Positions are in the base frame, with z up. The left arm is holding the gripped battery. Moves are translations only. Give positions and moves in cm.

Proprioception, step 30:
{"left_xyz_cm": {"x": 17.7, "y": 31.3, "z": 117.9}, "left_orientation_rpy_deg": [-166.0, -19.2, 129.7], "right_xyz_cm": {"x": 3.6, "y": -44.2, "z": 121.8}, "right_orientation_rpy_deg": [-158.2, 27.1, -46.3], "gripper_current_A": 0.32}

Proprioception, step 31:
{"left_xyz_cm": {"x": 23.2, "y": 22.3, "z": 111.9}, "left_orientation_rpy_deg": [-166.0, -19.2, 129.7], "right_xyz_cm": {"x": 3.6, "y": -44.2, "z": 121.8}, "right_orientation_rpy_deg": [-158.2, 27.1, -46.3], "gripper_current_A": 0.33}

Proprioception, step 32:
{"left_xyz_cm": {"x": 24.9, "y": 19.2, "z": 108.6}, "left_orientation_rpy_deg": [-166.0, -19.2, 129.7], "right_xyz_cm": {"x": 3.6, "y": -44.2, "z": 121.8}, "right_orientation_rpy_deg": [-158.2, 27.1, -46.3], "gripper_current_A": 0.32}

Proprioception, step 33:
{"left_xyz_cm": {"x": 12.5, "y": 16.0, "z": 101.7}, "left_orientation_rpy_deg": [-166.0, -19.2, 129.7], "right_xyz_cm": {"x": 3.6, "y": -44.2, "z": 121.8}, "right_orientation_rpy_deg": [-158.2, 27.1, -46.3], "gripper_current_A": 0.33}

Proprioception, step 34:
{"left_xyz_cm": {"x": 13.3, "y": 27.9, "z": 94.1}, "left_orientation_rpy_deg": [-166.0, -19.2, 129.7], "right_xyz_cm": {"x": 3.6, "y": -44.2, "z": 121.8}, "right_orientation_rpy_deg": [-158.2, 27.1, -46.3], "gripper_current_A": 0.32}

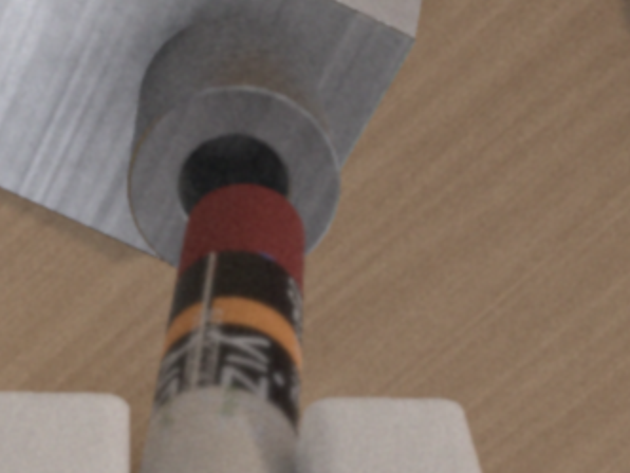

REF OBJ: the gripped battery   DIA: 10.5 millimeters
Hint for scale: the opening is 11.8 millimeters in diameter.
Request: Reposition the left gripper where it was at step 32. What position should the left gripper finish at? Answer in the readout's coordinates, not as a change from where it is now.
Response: {"x": 24.9, "y": 19.2, "z": 108.6}
